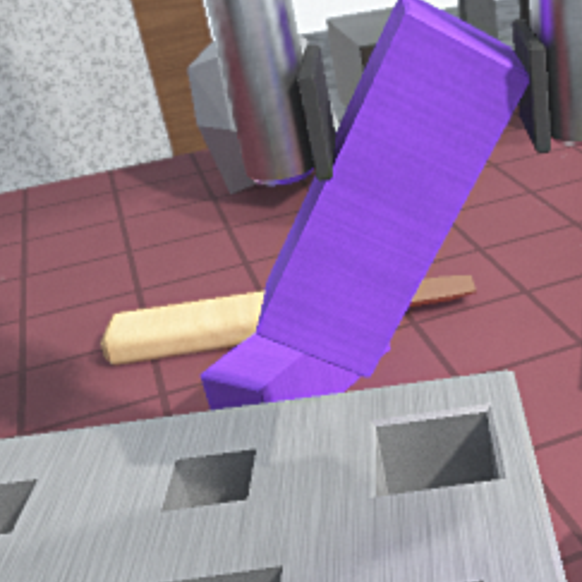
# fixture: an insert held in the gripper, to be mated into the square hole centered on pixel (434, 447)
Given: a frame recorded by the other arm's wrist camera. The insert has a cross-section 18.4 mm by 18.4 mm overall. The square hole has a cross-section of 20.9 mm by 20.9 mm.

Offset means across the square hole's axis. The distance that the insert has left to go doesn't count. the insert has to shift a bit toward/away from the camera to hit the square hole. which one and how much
away, 2 mm
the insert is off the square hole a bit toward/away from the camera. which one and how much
toward, 2 mm
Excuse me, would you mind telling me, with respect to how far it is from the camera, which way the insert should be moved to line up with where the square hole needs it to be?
Farther from the camera
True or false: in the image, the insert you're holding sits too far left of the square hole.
True
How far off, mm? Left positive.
16 mm
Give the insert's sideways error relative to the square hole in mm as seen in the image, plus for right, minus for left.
-16 mm
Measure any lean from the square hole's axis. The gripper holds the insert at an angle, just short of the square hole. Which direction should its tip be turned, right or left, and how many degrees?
Right, 34 degrees
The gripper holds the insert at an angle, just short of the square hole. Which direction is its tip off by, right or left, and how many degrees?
Left, 34 degrees
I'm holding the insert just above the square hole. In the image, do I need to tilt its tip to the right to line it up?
Yes
